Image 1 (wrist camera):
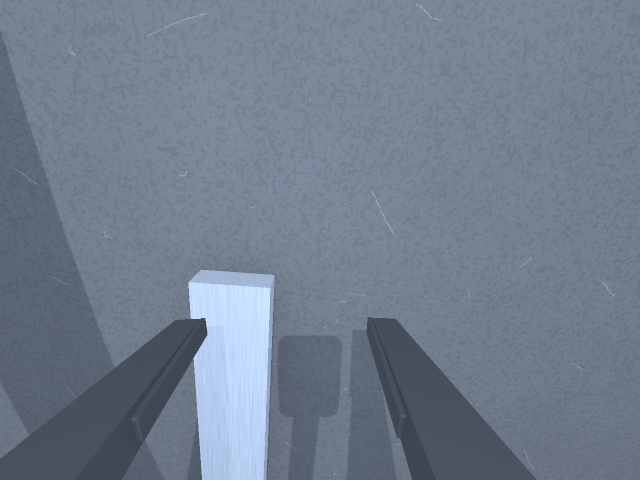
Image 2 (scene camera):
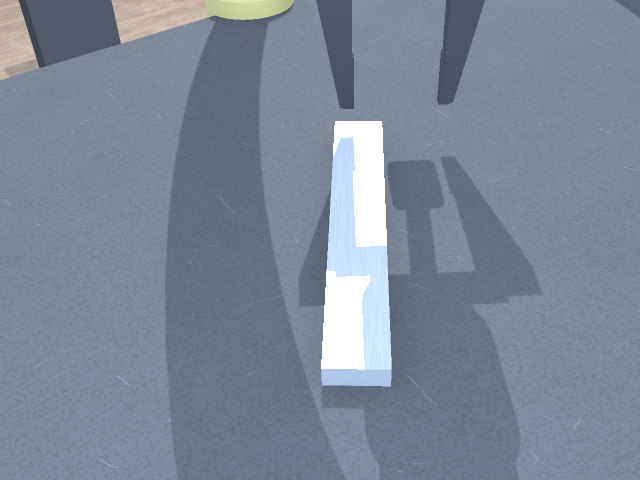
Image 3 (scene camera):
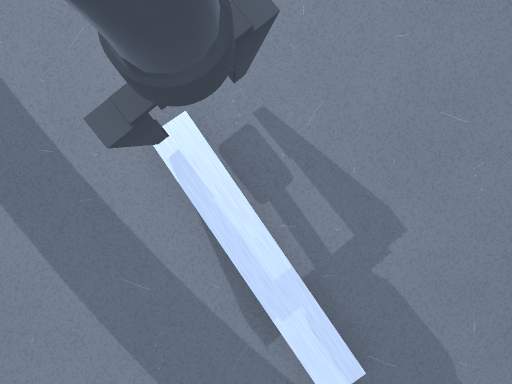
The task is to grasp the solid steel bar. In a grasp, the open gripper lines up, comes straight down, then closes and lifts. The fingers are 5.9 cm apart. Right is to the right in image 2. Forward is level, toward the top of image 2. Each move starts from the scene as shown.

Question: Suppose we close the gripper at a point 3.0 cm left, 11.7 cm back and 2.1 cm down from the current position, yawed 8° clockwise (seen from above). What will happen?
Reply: It's held firmly, and lifts cleanly.

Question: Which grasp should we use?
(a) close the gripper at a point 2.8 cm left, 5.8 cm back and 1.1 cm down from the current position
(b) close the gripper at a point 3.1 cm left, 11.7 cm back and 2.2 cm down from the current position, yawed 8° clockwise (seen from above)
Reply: (b)

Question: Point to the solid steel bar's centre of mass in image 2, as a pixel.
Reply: [357, 228]

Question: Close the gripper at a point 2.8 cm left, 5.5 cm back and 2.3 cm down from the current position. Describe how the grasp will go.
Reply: It swings in the fingers, since they grip too far from its center of mass.

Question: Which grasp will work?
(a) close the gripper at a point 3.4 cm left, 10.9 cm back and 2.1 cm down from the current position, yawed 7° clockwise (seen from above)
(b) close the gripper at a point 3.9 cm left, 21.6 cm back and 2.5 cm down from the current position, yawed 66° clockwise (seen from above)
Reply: (a)

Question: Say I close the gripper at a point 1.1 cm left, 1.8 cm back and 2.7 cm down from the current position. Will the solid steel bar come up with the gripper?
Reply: No
